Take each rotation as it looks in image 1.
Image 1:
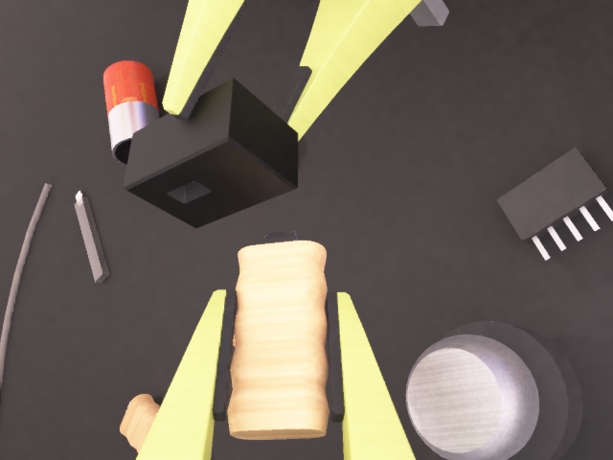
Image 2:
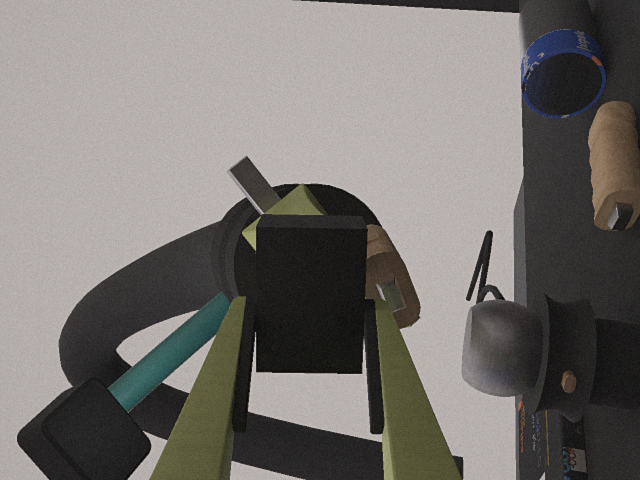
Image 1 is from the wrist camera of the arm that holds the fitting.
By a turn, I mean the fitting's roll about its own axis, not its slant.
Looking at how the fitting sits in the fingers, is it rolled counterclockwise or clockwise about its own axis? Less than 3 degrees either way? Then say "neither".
counterclockwise
